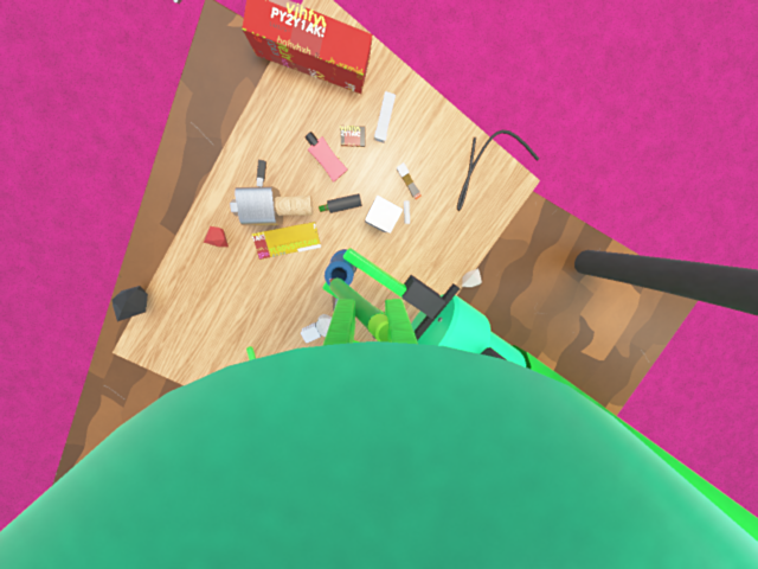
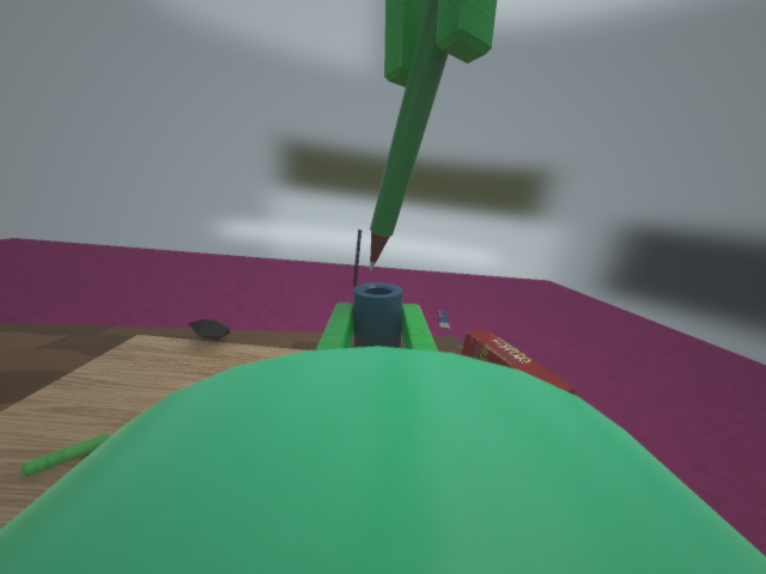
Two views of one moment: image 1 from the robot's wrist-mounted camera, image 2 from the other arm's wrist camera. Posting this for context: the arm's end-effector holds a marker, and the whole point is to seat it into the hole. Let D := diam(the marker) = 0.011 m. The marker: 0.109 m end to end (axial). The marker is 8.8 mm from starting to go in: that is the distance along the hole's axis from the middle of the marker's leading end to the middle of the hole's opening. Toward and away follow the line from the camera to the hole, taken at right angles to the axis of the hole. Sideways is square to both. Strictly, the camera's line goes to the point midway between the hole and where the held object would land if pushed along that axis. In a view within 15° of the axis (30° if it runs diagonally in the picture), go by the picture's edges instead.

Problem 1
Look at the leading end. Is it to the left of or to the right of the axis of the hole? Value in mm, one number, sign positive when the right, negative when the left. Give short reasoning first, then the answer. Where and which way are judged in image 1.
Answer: Leading end at (330, 279), hole at (338, 275)
Gap along the axis ≈ 8.8 mm
Pushed straight in, it lands at (331, 276)
Its miss has a component of 6.0 px to the left
Scale that way ≈ 1.2 px/mm
Offset = 6.0 / 1.2 = 5.0 mm
Answer: -5.0
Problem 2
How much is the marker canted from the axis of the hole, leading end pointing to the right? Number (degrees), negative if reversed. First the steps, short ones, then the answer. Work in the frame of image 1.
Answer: Leading end at (330, 279)
50 mm back along its center line: (348, 296)
If it were straight, that would be at (319, 300)
The difference has a component of 24.6 px to the right
At about 1.59 px/mm, that's 24.6 / 1.59 = 15.5 mm
Its back end leans asin(15.5 / 50) = 18° that way, so its leading end points to the left
Answer: -18
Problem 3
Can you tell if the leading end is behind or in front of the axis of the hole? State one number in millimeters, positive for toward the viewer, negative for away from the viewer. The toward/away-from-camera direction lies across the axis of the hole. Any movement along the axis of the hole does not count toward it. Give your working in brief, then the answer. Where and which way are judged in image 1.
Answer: Image 1: leading end at (330, 279), hole at (338, 275)
Image 2: leading end at (370, 269), hole at (378, 289)
Let g be the gap along the axis, d the offset away from image 1's camera, and s the offset to the right in image 1
s ≈ -5.0 mm
In image 1 it looks 5.3 mm out along the axis: 0.28 g + 0.96 d + 0.04 s = 5.3
In image 2 it looks 9.8 mm out along the axis: 0.95 g - 0.04 d - 0.3 s = 9.8
Solving: g = 8.9 mm, d = 3.1 mm
Answer: -3.1
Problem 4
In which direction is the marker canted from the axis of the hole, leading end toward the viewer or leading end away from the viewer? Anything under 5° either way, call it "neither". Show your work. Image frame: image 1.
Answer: Leading end at (330, 279)
50 mm back along its center line: (348, 296)
If it were straight, that would be at (319, 300)
The difference has a component of 14.3 px toward the viewer
At about 1.48 px/mm, that's 14.3 / 1.48 = 9.7 mm
Its back end leans asin(9.7 / 50) = 11° that way, so its leading end points away from the viewer
Answer: Away
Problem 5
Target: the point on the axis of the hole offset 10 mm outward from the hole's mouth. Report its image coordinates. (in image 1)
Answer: (337, 278)
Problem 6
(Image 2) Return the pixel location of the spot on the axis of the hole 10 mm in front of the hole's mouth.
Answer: (378, 269)
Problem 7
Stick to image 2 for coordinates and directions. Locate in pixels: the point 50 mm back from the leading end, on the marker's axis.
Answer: (400, 164)
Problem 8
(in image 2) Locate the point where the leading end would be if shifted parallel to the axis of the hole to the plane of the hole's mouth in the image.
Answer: (370, 286)
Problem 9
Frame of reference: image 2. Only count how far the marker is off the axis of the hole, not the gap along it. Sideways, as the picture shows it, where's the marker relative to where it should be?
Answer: Too far left
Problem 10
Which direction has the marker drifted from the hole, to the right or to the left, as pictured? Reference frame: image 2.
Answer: It has drifted to the left.
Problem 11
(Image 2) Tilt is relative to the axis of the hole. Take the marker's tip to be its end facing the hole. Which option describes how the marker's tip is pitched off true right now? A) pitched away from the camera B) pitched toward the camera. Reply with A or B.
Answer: A
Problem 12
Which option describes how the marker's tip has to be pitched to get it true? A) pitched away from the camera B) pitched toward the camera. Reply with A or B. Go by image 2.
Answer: B
